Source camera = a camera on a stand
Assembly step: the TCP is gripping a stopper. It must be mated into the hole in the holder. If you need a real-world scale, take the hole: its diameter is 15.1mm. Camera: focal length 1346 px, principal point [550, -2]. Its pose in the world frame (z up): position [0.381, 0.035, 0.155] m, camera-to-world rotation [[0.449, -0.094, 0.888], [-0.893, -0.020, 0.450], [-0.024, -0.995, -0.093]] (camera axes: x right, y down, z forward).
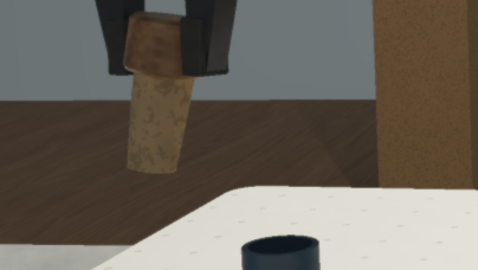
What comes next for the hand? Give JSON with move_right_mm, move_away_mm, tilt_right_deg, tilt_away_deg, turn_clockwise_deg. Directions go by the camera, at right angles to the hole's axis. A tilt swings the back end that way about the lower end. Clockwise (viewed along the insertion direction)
{"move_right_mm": 29.3, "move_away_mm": -31.8, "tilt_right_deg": -10, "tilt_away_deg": 0, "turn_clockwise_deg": 0}
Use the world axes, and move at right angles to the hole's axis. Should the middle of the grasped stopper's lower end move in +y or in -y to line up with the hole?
-y
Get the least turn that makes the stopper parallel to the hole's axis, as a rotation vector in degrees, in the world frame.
[-8, -7, 0]
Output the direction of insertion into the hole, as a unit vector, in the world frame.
[0.00, 0.00, -1.00]
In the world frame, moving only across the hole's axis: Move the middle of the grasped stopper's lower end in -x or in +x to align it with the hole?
-x
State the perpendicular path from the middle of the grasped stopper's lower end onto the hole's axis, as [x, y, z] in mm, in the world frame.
[-4.5, -43.0, 0.0]
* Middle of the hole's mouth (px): [280, 245]
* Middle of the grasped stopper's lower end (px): [151, 168]
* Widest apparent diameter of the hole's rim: 66 px
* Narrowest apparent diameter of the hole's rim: 17 px
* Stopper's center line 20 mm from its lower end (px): [162, 89]
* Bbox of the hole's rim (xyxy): [247, 236, 313, 254]
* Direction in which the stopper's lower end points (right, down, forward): [-0.15, 0.99, 0.04]
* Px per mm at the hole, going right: 4.4
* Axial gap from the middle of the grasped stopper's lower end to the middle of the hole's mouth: 14 mm
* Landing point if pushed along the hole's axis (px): [154, 223]
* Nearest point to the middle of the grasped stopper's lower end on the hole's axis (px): [277, 186]
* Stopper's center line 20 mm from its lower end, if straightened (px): [147, 89]
